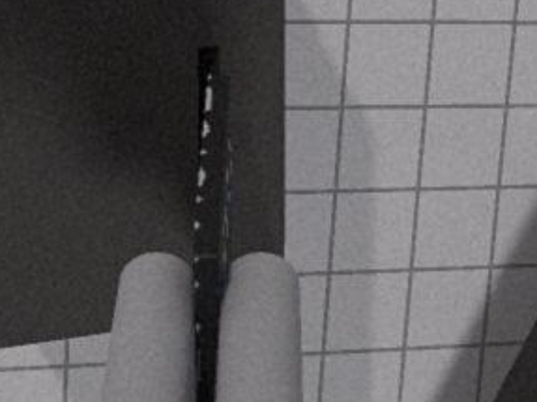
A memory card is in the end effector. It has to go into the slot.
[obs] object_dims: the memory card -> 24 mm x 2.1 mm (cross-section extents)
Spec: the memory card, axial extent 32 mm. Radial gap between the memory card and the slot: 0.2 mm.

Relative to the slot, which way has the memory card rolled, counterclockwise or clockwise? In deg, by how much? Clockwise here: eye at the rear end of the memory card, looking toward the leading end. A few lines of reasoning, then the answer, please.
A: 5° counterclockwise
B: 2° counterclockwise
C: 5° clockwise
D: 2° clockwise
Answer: Across its leading end, its midline runs from [210, 180] to [231, 180]
Matched to the slot, that would run from [210, 180] to [231, 181]
So it's rolled about 2° counterclockwise
Answer: B
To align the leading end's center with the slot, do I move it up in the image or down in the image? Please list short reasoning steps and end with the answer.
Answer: Leading end at [220, 180], slot at [209, 158]
Gap along the axis ≈ 4.7 mm
Pushed straight in, it lands at [207, 165]
Its miss has a component of 6.7 px down in the image
Scale that way ≈ 9.08 px/mm
Offset = 6.7 / 9.08 = 0.7 mm
Answer: Up
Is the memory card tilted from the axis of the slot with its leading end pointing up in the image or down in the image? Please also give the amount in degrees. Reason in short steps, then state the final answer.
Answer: Leading end at [220, 180]
30 mm back along its center line: [208, 364]
If it were straight, that would be at [324, 301]
The difference has a component of 57.6 px down in the image
At about 11.07 px/mm, that's 57.6 / 11.07 = 5.2 mm
Its rear end leans asin(5.2 / 30) = 10° that way, so its leading end points up in the image
Answer: Up, 10°
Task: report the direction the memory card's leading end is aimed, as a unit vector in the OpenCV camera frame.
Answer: [0.00, -0.38, 0.92]
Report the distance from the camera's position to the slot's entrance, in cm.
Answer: 16.1 cm
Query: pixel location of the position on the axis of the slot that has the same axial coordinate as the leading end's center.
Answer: [223, 173]
